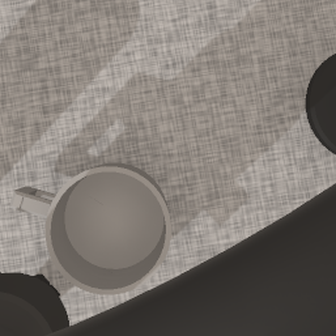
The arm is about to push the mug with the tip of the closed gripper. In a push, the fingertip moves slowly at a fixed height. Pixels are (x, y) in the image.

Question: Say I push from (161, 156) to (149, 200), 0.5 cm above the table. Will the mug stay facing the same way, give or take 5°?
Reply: No
